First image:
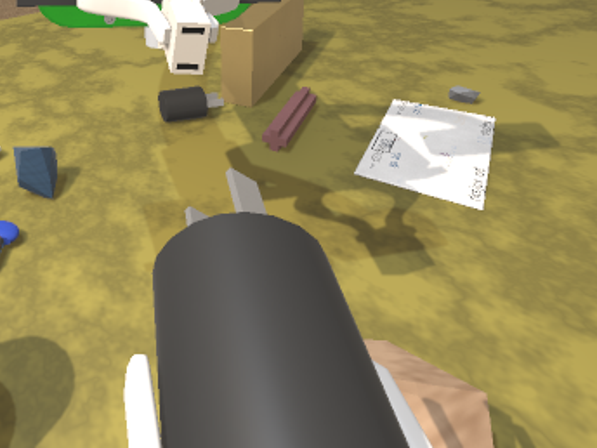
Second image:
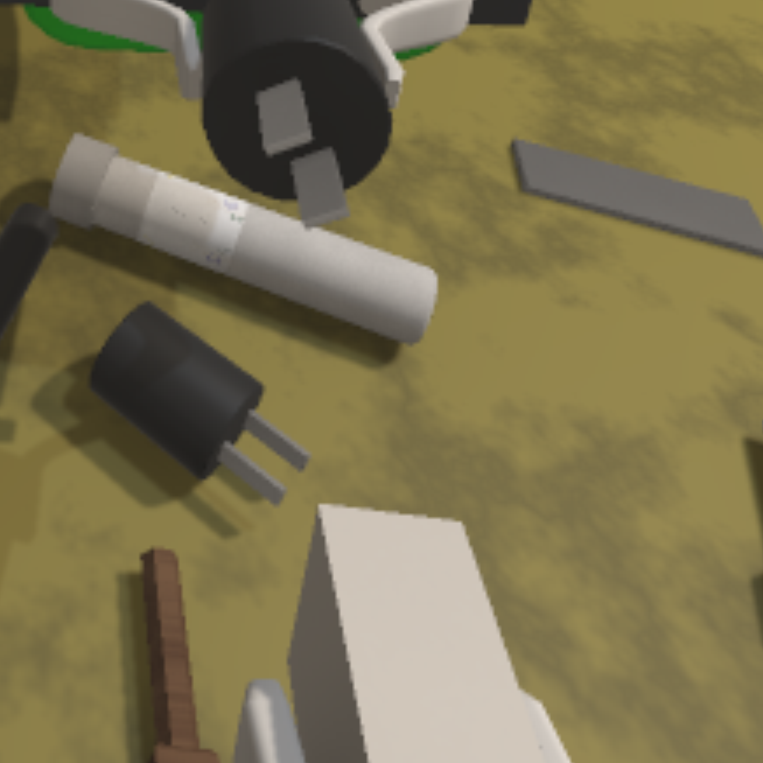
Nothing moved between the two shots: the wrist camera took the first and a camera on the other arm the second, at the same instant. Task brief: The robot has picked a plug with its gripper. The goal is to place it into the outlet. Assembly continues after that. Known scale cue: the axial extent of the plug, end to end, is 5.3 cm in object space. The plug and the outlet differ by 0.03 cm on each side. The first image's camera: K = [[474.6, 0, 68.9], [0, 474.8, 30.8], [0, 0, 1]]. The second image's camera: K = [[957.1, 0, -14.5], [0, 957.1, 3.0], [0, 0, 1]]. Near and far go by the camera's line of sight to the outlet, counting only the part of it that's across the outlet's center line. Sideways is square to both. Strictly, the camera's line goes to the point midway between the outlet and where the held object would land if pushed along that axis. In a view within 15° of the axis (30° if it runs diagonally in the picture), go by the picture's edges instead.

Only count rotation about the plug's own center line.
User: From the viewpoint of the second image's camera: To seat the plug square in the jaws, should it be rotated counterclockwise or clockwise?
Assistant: Clockwise
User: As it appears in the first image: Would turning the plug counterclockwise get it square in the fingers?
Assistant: Yes
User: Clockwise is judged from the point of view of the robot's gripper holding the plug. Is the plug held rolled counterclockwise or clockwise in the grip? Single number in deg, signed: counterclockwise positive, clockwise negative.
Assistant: -29.8
